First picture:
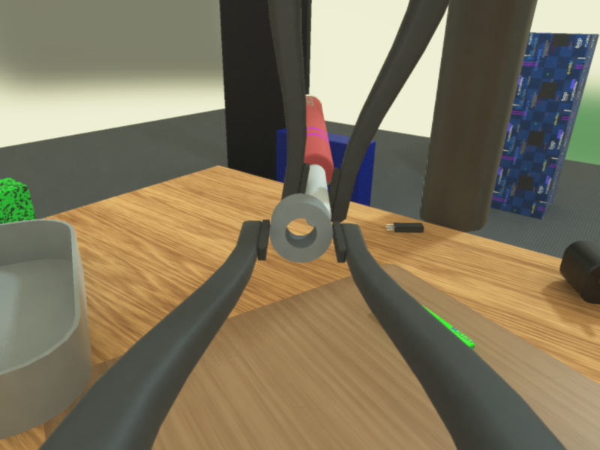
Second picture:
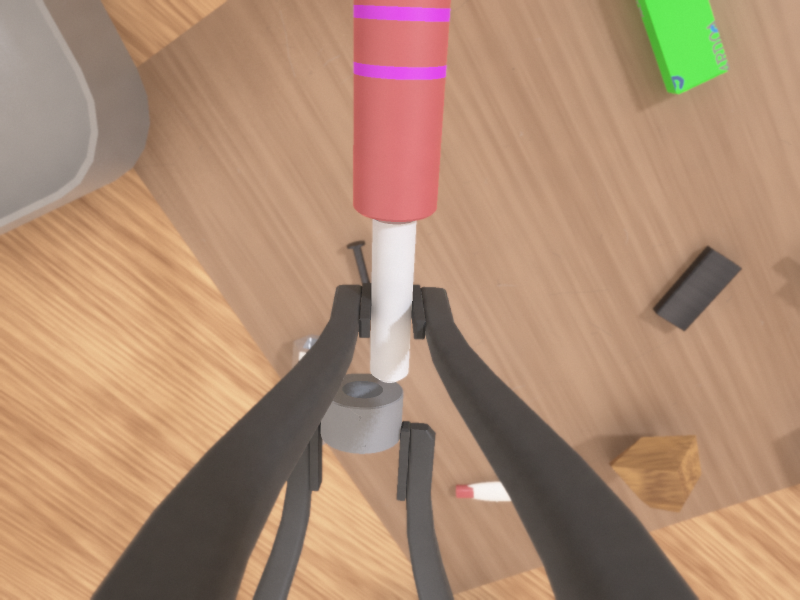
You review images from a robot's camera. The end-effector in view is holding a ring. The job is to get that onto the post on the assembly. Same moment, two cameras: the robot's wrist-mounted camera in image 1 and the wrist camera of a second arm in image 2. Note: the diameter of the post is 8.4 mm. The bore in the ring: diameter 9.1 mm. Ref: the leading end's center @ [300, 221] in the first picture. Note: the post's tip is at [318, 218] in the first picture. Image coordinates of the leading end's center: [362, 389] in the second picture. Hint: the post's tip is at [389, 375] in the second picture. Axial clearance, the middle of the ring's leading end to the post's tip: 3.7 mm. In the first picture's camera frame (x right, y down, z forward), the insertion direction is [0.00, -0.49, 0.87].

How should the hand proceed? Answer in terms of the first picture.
Swing the ring's tail end 10.5° to the far side, pivoting on its leading end. Shift the ring 6 mm right and 1 mm to the far side. Then guide it straight on.
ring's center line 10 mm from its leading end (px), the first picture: [301, 232]
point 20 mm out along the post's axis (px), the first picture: [321, 253]
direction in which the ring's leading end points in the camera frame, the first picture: [-0.01, -0.32, 0.95]
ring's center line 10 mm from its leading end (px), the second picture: [361, 429]
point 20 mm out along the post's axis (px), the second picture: [386, 446]
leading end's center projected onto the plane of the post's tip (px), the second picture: [362, 375]
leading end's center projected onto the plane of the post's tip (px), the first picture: [300, 216]
